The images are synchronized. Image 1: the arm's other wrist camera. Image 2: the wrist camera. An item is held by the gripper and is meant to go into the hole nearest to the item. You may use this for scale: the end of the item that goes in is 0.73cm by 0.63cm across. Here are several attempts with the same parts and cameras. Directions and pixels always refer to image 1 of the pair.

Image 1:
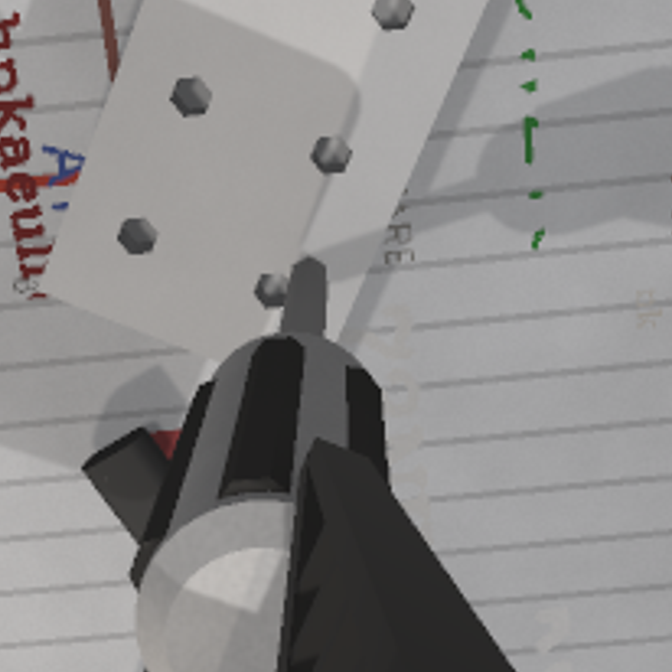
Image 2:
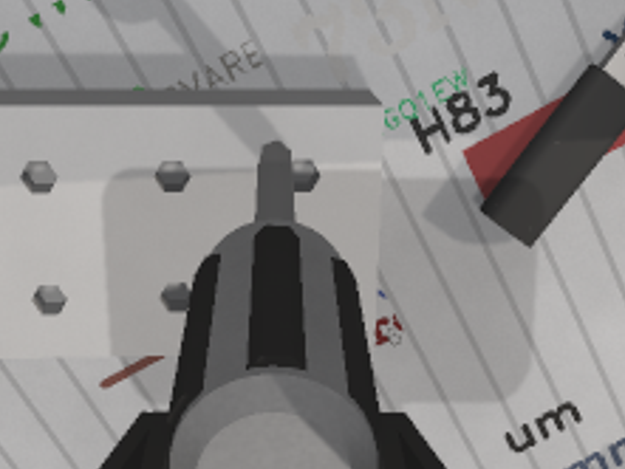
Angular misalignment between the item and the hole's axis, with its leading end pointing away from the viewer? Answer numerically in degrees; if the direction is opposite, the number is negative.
4
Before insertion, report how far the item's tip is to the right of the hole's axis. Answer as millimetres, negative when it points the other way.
6.2
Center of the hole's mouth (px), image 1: (273, 290)

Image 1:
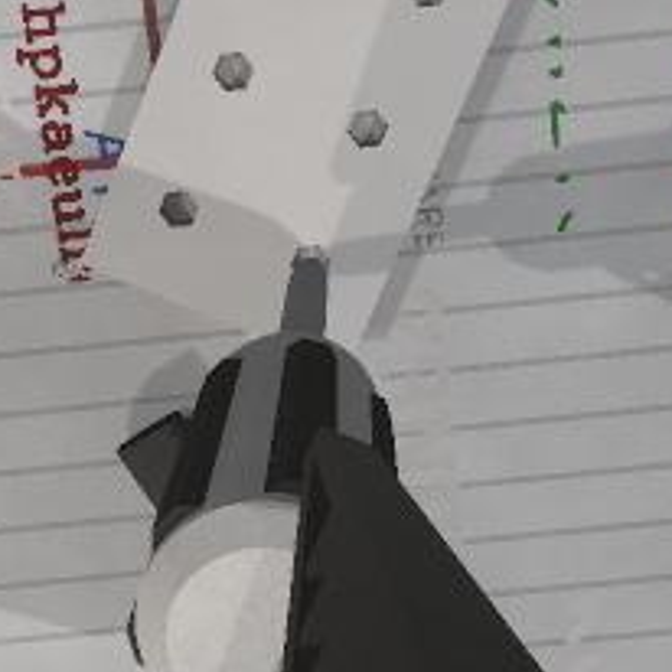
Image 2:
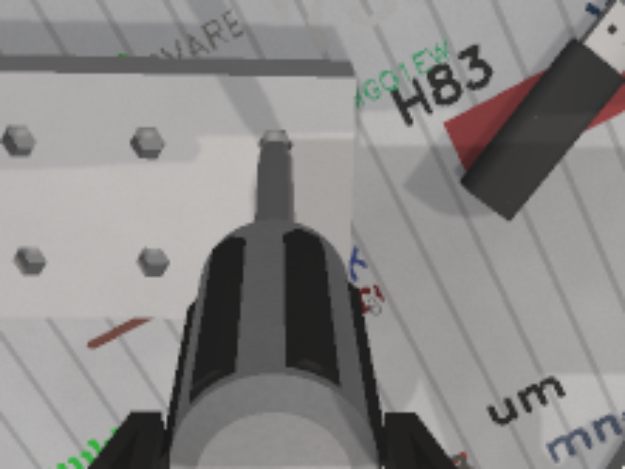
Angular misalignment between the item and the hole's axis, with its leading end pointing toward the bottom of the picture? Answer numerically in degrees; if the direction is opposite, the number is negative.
0
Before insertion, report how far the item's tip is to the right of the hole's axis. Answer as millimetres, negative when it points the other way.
0.0
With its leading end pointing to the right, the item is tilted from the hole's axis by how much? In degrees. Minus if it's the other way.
0
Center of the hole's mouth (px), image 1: (310, 263)

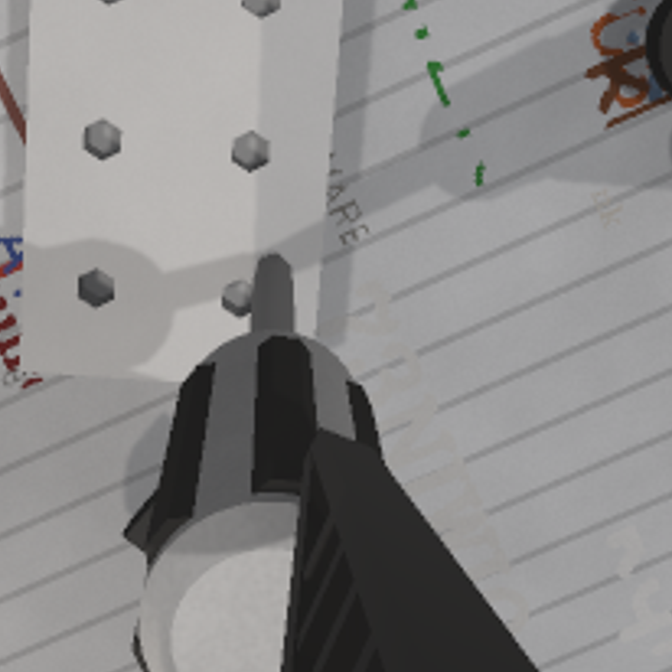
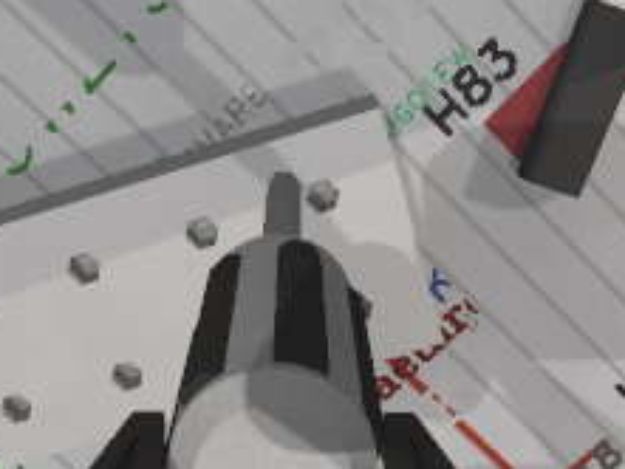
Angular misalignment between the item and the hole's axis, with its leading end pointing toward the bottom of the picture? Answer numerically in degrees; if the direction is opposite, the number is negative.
0
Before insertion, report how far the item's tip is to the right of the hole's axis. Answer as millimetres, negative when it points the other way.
6.3
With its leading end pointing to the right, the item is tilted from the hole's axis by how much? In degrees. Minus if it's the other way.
0
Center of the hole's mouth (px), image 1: (240, 298)

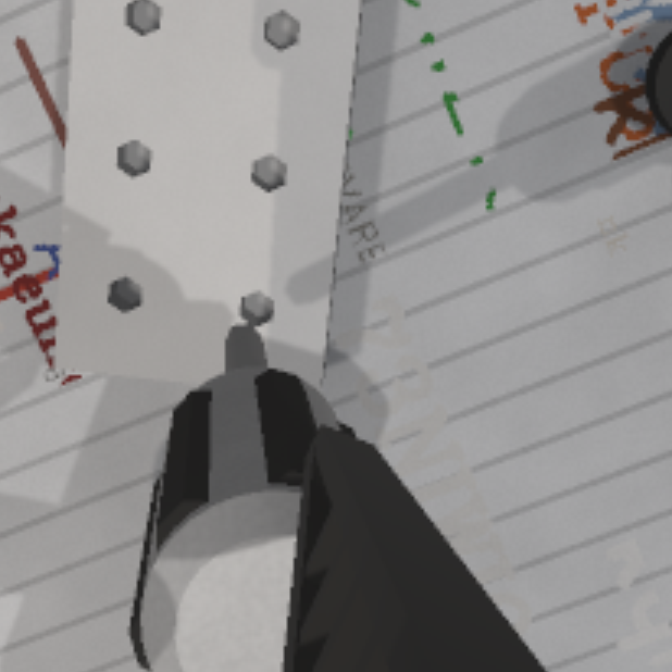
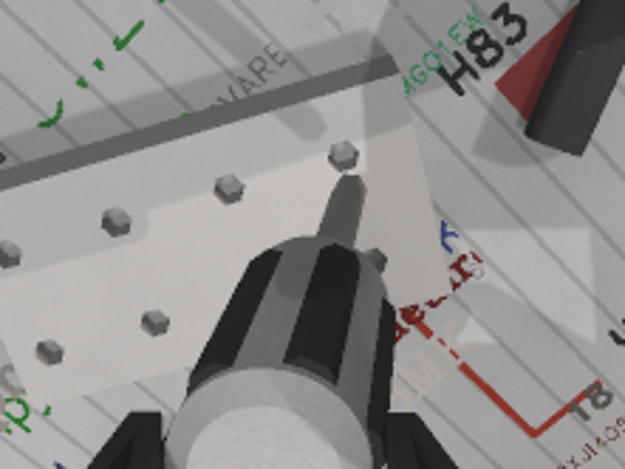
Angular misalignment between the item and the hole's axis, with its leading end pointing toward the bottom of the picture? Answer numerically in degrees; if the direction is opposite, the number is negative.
5
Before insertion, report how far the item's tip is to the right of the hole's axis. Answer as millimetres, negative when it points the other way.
-0.1
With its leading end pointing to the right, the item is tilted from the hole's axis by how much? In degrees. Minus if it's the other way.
-7
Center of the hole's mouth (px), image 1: (257, 309)

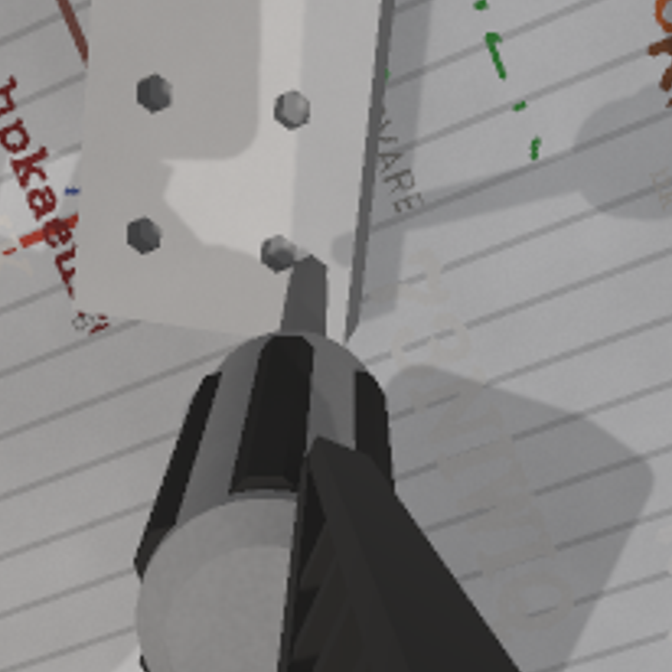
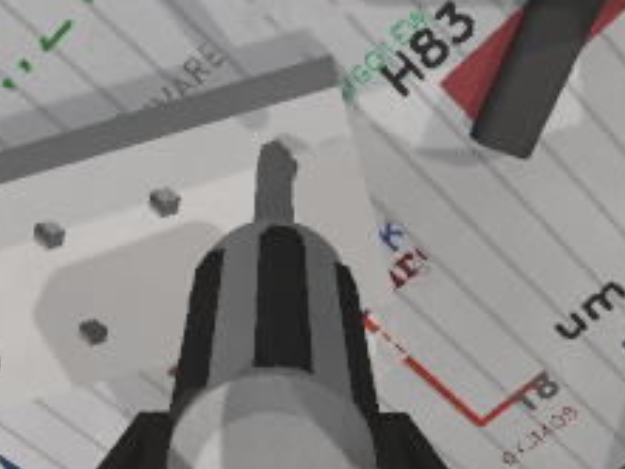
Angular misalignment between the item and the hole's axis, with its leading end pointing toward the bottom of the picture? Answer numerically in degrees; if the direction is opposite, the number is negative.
-1
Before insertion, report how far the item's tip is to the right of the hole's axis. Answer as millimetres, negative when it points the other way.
8.6
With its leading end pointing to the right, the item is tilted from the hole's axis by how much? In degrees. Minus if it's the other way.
-9
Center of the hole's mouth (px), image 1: (278, 253)
